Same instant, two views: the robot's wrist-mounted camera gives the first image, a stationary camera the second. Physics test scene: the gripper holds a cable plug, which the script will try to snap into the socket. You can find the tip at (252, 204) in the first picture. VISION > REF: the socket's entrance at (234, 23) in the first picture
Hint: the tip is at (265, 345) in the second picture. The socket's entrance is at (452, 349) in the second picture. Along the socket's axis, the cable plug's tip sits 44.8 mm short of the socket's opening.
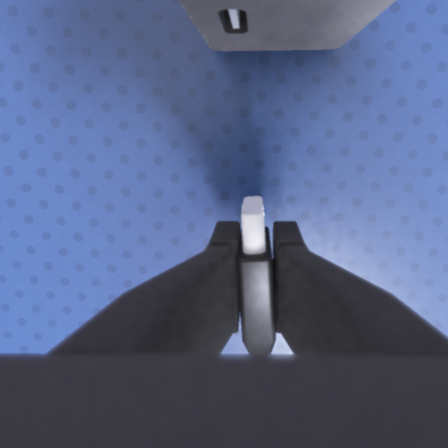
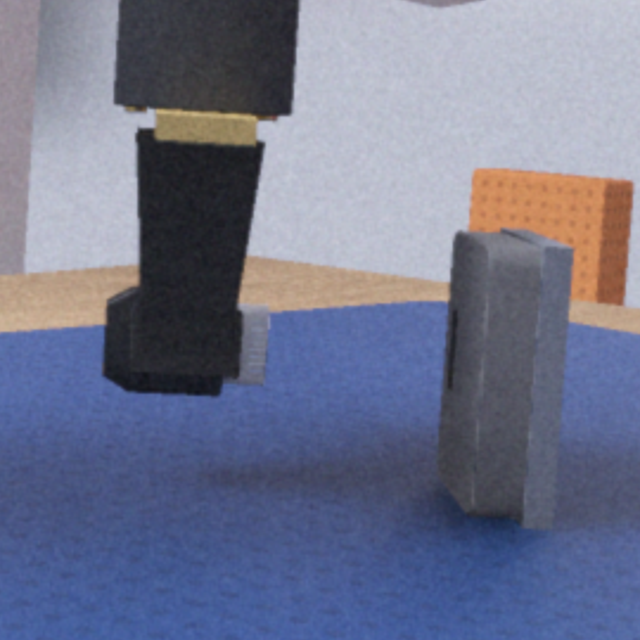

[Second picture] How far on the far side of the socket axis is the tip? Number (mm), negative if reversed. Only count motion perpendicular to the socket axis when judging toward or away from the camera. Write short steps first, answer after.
The second picture: tip at (265, 345), socket at (452, 349)
The first picture: tip at (252, 204), socket at (234, 23)
Let g be the gap along the axis, d the offset away from the second picture's camera, and s the offset downward in the second picture
s ≈ 1.4 mm
In the second picture it looks 43.2 mm out along the axis: 0.98 g + 0.19 d = 43.2
In the first picture it looks 3.8 mm across the axis (right is positive): -0.98 d + 0.21 s = 3.8
Solving: g = 44.8 mm, d = -3.6 mm
Answer: -3.6
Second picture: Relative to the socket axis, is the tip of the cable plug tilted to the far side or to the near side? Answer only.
Far side
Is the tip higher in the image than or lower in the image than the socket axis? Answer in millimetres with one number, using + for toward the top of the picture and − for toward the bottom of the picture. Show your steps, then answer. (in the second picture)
Tip at (265, 345), socket at (452, 349)
Gap along the axis ≈ 44.8 mm
Pushed straight in, it lands at (455, 355)
Its miss has a component of 5.7 px toward the bottom of the picture
Scale that way ≈ 4.25 px/mm
Offset = 5.7 / 4.25 = 1.3 mm
Answer: -1.3
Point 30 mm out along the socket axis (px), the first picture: (237, 148)
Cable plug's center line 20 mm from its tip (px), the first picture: (256, 275)
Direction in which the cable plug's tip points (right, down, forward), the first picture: [-0.05, -0.99, -0.16]
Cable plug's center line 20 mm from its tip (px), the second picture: (180, 341)
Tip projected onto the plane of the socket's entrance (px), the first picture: (250, 23)
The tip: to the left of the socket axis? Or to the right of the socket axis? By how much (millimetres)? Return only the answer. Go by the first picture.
Right, 3.8 mm
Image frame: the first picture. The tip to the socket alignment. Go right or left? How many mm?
Left, 3.8 mm
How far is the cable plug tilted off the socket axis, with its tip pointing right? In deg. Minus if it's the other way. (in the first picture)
-2
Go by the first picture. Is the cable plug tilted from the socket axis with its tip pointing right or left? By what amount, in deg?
Left, 2°
